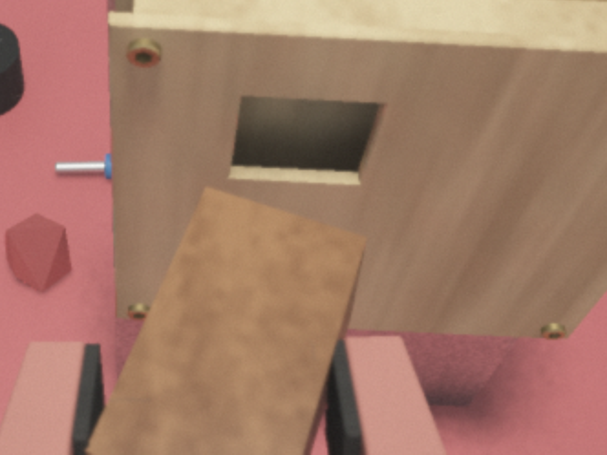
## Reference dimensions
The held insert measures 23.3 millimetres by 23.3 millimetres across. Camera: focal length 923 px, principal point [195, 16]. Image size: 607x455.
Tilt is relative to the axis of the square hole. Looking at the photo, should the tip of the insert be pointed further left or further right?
It should be pointed further left.
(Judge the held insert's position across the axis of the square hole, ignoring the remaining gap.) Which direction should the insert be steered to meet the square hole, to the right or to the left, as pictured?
It should be steered to the right.
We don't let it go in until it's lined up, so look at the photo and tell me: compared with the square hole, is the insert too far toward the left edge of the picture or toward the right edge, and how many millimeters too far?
Toward the left edge, 4.5 mm
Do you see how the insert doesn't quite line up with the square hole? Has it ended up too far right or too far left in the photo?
It's ended up too far left.
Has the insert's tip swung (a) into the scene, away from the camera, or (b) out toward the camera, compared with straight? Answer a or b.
a
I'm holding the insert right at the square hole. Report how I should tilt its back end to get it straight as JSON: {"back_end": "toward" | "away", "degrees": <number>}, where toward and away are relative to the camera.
{"back_end": "away", "degrees": 4}
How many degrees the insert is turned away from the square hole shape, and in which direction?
5° counterclockwise
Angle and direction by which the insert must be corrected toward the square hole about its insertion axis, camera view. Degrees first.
5° clockwise
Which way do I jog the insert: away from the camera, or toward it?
away
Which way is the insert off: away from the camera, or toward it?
toward
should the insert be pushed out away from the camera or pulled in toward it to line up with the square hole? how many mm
pushed out away from the camera, 8.0 mm
